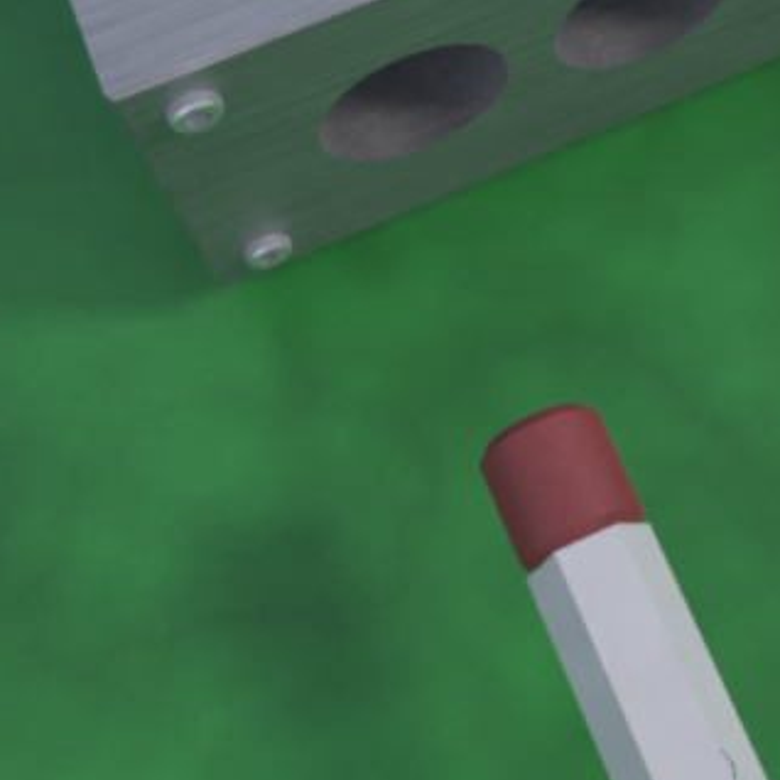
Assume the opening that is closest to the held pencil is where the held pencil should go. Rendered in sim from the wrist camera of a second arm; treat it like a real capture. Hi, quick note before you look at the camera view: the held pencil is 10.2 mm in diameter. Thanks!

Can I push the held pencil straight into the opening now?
Yes. It's lined up and straight, so guide it straight in.
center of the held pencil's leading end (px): [534, 429]
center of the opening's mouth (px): [415, 104]
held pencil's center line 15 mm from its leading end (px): [612, 607]
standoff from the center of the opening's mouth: 30.5 mm
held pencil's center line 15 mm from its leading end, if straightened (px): [612, 607]
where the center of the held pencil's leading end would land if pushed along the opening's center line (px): [395, 112]
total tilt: 0°
